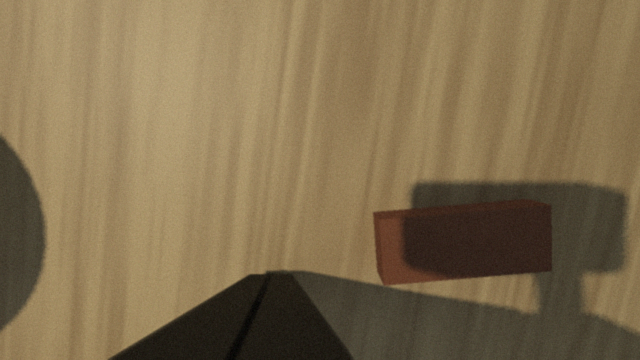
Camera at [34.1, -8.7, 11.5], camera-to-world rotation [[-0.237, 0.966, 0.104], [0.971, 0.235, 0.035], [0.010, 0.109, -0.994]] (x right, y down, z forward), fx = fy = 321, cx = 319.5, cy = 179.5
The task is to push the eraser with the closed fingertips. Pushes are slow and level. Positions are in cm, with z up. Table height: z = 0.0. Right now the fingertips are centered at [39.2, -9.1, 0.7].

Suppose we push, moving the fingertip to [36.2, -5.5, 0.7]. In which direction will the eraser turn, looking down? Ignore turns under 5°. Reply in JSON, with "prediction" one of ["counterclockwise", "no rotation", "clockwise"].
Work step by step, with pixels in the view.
The push goes from [271, 286] to [392, 228].
In the view, it goes mostly right.
The center of mass is at [458, 240].
The push's line passes above the center of mass.
Pushing right, above the center of mass, turns it clockwise.
Answer: {"prediction": "clockwise"}
